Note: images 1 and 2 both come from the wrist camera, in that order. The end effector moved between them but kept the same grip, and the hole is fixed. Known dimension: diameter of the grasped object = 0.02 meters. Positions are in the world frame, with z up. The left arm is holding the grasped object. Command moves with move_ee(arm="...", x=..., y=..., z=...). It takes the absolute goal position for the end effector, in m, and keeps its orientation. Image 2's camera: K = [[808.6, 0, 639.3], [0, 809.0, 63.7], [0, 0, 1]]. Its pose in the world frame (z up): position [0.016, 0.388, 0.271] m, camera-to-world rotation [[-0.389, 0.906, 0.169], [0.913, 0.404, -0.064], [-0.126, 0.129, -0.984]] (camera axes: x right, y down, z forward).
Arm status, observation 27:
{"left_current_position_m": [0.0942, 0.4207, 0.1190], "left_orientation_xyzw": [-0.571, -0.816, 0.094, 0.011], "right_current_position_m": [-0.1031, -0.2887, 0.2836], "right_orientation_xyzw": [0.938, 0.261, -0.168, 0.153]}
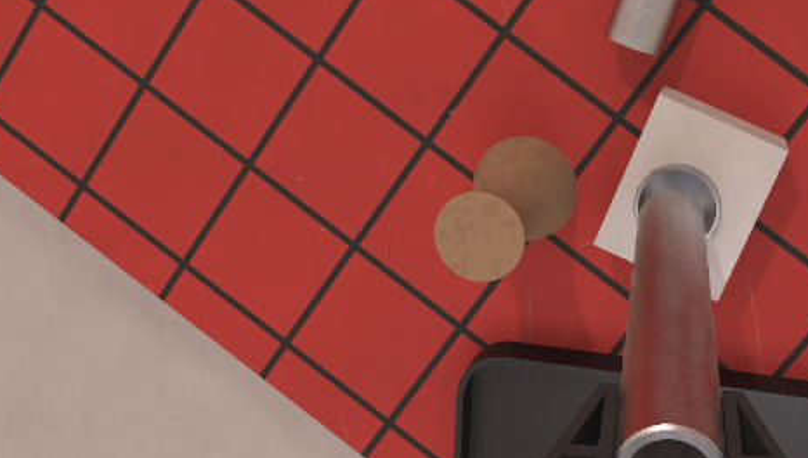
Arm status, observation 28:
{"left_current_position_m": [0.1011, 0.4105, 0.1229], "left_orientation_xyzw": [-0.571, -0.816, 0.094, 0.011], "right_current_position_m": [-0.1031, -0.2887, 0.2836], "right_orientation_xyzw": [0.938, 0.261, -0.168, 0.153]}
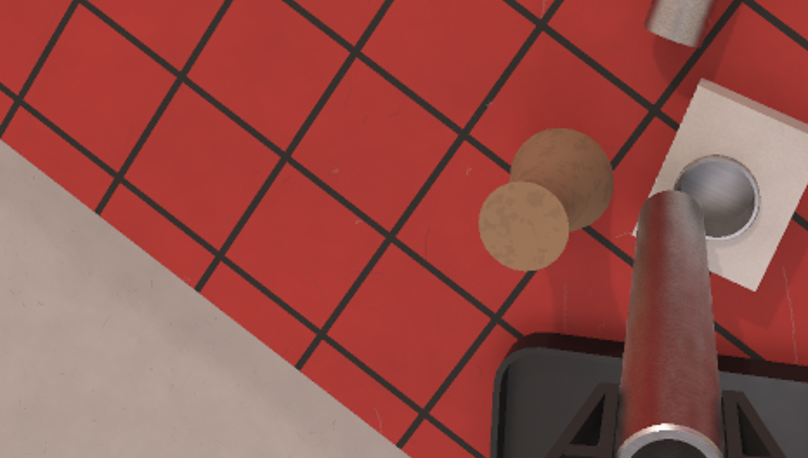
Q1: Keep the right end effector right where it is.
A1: move_ee(arm="right", x=-0.1031, y=-0.2887, z=0.2836)

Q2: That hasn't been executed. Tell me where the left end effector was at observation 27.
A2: [0.0942, 0.4207, 0.1190]

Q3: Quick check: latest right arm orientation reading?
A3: [0.938, 0.261, -0.168, 0.153]
